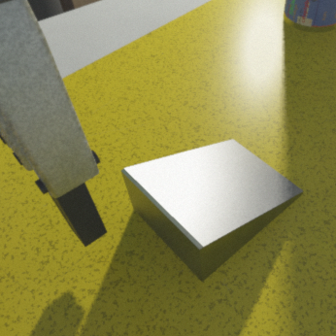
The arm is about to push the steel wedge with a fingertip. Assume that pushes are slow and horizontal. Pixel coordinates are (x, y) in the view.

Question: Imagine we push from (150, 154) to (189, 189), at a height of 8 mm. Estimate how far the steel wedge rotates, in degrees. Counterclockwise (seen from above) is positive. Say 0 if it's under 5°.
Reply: 0
